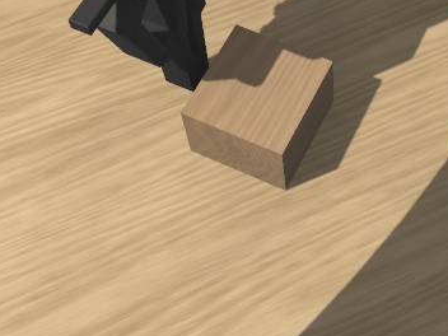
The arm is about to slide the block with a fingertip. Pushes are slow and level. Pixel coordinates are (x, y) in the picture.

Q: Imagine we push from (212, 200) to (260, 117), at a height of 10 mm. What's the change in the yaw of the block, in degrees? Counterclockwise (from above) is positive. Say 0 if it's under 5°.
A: 0
